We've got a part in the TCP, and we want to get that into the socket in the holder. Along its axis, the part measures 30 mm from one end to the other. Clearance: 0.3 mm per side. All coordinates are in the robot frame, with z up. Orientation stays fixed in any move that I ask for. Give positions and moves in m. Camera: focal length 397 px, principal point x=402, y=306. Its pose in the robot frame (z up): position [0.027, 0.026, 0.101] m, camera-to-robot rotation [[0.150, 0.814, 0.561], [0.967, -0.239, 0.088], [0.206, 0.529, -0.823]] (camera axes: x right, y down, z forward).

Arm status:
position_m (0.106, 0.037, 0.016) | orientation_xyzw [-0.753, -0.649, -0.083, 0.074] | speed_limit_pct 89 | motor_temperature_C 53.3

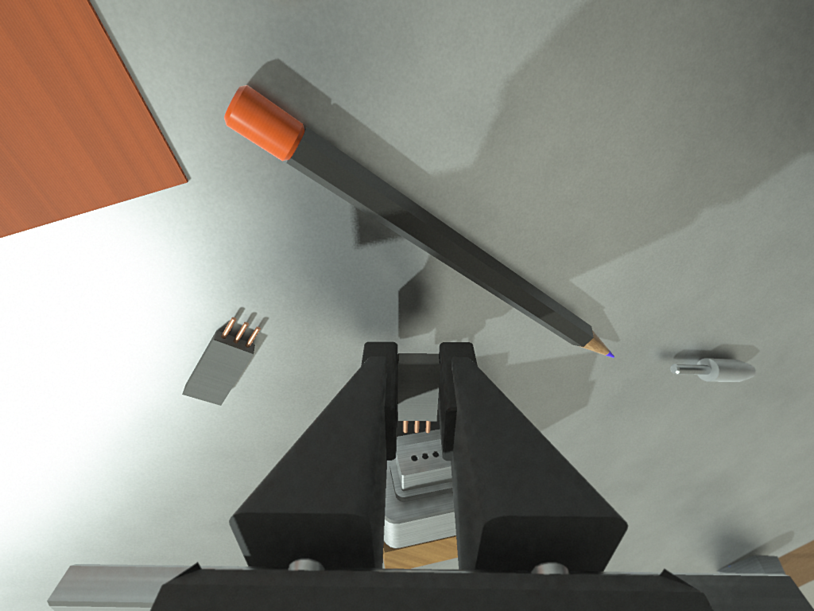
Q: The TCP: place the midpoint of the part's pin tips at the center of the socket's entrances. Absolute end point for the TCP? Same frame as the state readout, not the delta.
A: (0.114, 0.038, 0.020)
